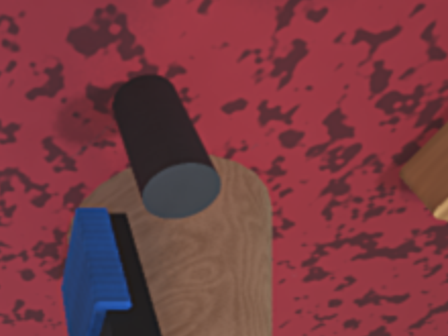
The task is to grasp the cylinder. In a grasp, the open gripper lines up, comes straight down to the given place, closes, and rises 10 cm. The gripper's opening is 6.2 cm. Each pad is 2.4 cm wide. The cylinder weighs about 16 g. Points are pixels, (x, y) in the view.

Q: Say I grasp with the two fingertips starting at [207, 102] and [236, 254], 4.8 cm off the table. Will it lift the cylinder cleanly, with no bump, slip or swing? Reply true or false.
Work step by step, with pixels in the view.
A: Way in: clear.
Between the pads: nothing. They close 0.3 cm short of it.
Answer: false
